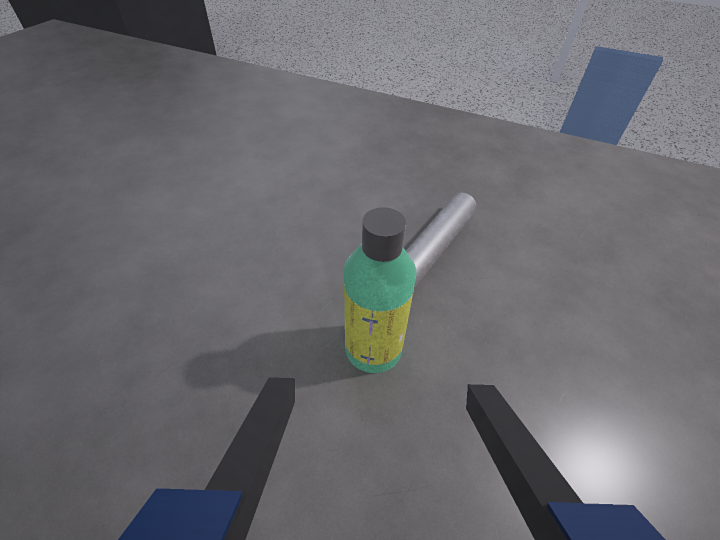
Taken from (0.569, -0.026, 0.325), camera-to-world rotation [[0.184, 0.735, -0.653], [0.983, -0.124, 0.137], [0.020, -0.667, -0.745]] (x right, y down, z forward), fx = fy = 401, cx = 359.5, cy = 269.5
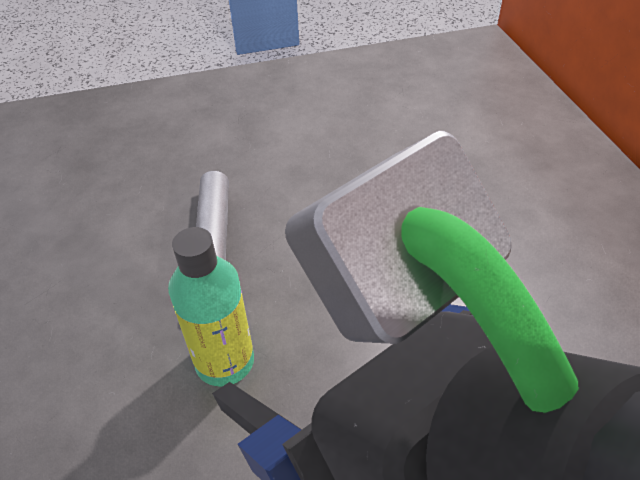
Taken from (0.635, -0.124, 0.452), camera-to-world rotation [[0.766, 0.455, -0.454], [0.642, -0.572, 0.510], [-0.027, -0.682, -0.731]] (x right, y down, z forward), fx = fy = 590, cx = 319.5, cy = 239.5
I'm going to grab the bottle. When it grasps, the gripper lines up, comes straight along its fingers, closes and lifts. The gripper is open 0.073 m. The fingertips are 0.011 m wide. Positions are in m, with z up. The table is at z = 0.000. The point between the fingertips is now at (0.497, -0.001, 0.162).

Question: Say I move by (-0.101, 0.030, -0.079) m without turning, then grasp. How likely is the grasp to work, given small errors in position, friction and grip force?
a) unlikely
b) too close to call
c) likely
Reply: b

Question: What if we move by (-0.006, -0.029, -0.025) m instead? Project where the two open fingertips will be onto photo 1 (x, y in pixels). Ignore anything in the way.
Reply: (239, 411) and (392, 416)

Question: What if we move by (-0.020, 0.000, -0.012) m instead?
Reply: (294, 362) and (446, 367)

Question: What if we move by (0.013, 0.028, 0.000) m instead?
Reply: (364, 406) and (539, 412)

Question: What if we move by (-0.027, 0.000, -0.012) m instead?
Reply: (293, 347) and (441, 352)
